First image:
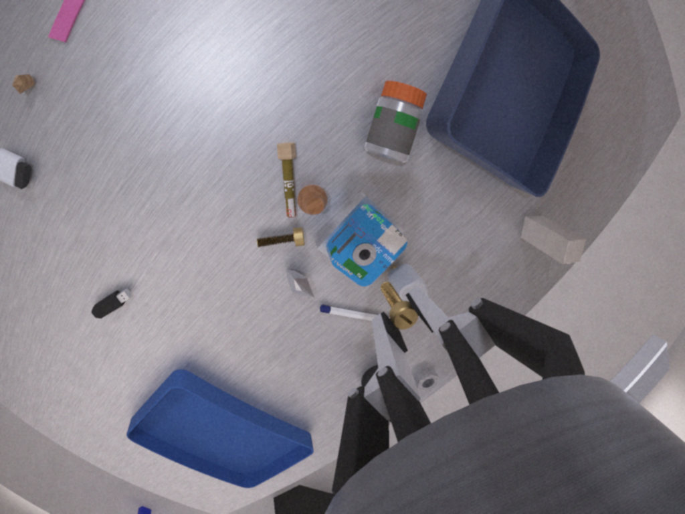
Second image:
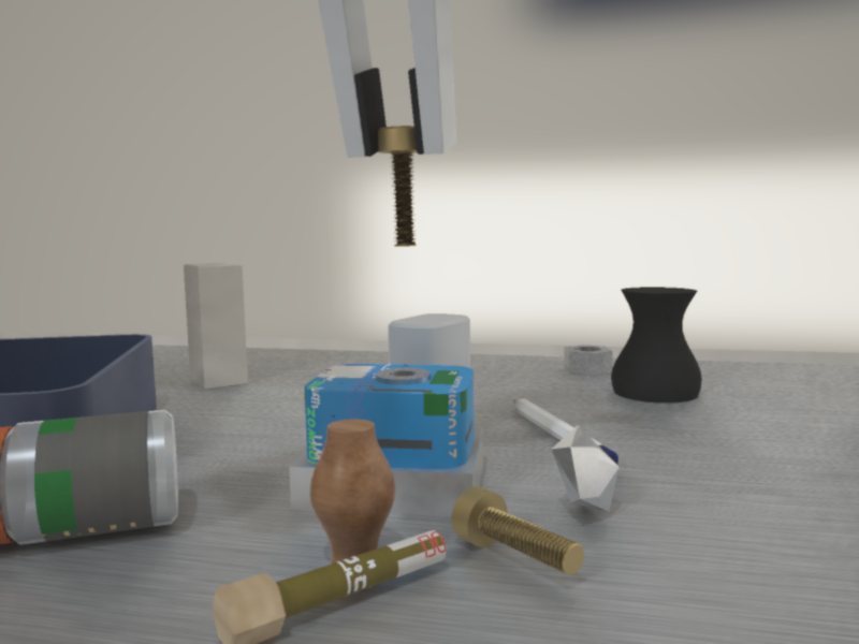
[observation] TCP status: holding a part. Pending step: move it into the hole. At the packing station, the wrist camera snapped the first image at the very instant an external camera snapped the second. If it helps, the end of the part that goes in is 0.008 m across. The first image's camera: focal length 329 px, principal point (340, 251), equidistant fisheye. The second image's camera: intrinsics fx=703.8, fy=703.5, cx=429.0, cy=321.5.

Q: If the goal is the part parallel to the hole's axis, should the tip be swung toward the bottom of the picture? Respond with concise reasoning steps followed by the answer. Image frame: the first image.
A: Tip at (386, 286)
30 mm back along its center line: (401, 311)
If it were straight, that would be at (402, 312)
The difference has a component of 1.3 px toward the top of the picture
At about 1.44 px/mm, that's 1.3 / 1.44 = 0.9 mm
Its tail end leans asin(0.9 / 30) = 2° that way, so its tip points toward the bottom of the picture
=> No
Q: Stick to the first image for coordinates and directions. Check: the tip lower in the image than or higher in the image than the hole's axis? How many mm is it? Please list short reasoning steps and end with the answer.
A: Tip at (386, 286), hole at (364, 254)
Gap along the axis ≈ 41.9 mm
Pushed straight in, it lands at (368, 259)
Its miss has a component of 4.7 px toward the bottom of the picture
Scale that way ≈ 1.2 px/mm
Offset = 4.7 / 1.2 = 3.9 mm
=> Lower, 3.9 mm
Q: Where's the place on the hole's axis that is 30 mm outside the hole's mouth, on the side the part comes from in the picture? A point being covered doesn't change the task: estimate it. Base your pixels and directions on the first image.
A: (376, 273)
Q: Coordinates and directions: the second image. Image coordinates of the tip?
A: (405, 246)
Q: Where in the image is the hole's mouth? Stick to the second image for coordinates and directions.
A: (402, 373)
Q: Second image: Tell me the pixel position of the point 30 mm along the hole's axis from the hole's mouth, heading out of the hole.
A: (401, 283)
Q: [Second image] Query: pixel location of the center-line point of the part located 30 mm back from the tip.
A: (402, 153)
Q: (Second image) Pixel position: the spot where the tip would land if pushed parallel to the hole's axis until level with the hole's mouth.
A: (407, 370)
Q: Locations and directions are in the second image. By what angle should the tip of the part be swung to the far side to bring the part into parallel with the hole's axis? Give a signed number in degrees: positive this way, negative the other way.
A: -2
